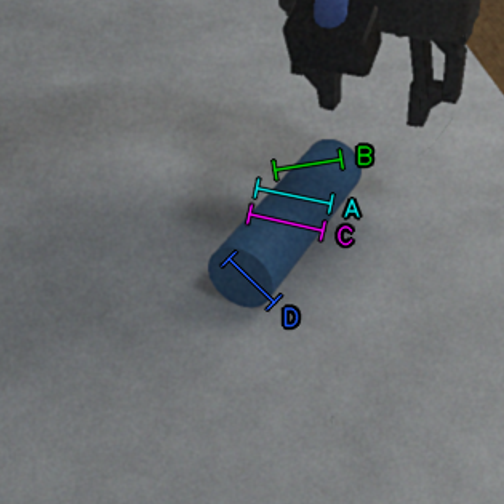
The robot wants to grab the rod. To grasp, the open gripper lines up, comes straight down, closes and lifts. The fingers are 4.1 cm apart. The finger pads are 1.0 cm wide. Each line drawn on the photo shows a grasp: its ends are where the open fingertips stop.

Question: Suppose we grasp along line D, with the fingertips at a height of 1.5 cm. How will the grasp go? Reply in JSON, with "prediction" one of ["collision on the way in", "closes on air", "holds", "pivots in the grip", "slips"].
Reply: {"prediction": "collision on the way in"}
